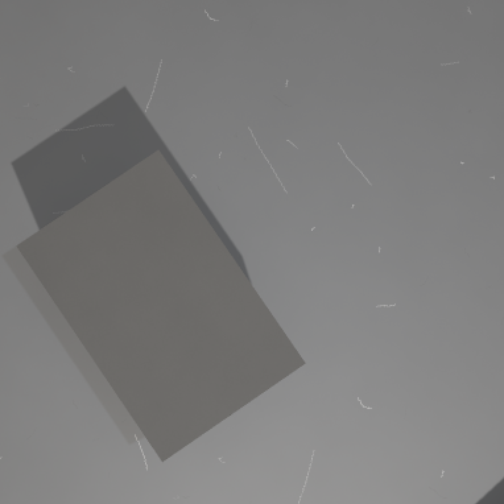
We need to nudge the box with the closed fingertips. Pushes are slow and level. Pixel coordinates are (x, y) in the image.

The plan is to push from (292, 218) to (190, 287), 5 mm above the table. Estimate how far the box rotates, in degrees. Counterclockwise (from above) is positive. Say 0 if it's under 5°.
0
